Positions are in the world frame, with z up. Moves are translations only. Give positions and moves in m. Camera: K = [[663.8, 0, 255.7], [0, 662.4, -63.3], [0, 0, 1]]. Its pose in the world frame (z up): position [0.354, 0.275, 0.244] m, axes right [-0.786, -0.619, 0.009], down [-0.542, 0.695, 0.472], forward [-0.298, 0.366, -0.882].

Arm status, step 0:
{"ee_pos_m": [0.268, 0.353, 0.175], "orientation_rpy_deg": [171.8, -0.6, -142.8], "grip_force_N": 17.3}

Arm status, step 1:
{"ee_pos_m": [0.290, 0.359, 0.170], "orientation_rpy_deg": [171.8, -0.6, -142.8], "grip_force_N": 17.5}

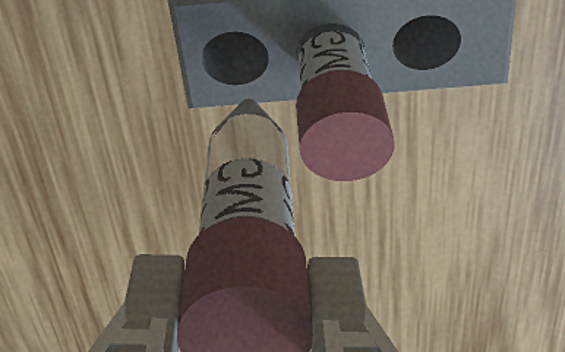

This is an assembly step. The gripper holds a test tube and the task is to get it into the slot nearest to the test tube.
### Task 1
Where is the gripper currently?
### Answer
[0.290, 0.359, 0.170]
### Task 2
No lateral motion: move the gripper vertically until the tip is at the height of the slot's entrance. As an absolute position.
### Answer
[0.290, 0.359, 0.150]
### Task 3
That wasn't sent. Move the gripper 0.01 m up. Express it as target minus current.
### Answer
[0.000, 0.000, 0.010]
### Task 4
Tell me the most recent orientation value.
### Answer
[171.8, -0.6, -142.8]
